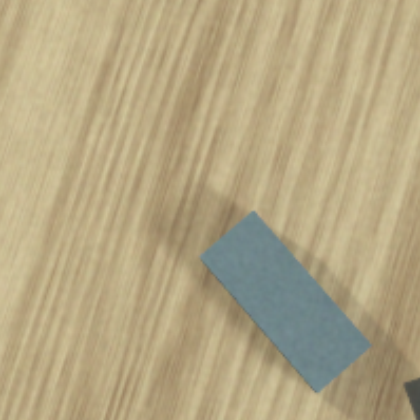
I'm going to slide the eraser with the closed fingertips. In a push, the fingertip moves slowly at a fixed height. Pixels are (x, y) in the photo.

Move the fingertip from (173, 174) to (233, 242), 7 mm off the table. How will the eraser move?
It slides along with almost no turn.
